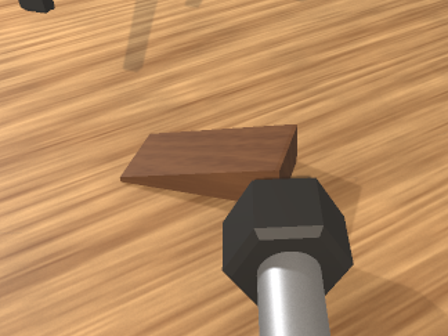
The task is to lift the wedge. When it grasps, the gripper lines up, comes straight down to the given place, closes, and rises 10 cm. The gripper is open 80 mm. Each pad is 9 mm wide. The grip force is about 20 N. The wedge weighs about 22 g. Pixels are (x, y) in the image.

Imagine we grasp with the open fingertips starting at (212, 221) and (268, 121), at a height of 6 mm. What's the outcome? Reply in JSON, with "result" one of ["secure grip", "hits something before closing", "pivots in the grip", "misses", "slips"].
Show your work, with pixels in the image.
Way in: clear.
The fingers overlap it by 12 mm from their tips.
Width at the pads: 36 mm
Once gripped, the pads press on it head-on.
Weight: about 22 g
Center of mass: (229, 162), 7 mm horizontally from the middle of where it's gripped
The pads can hold that.
Answer: {"result": "secure grip"}
